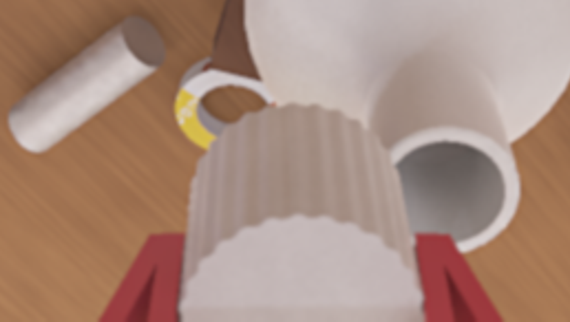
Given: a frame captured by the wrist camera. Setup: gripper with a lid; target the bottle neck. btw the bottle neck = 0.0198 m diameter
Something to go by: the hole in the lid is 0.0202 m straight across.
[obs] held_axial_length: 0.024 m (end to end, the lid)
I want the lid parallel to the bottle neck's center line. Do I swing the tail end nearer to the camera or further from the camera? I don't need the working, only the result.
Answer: further
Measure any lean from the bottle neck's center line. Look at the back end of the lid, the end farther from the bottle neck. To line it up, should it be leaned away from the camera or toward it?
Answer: Away
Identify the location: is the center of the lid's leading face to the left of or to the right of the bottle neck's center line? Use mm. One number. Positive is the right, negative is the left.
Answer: -19.1
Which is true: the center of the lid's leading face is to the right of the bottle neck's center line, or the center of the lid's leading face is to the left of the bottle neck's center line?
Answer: left
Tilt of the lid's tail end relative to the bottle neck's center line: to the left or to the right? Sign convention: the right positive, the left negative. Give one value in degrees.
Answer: 2
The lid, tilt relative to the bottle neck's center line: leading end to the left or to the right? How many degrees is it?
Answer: 2 deg left
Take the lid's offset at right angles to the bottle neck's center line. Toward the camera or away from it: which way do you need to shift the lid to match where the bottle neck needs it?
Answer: Away
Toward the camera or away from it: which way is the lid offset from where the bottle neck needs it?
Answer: Toward
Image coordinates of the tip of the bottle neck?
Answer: x=445, y=193
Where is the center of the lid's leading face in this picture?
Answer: x=295, y=197
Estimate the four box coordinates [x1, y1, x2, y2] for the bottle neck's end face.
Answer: [371, 129, 519, 255]
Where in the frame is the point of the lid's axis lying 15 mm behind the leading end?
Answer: x=299, y=271
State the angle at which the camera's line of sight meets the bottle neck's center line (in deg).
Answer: 36
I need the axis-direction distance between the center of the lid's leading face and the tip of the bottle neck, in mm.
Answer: 9.9
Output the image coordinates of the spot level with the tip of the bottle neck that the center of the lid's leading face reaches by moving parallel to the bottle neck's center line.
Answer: x=296, y=151
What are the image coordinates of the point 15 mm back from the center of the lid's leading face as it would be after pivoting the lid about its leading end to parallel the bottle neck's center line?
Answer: x=294, y=279
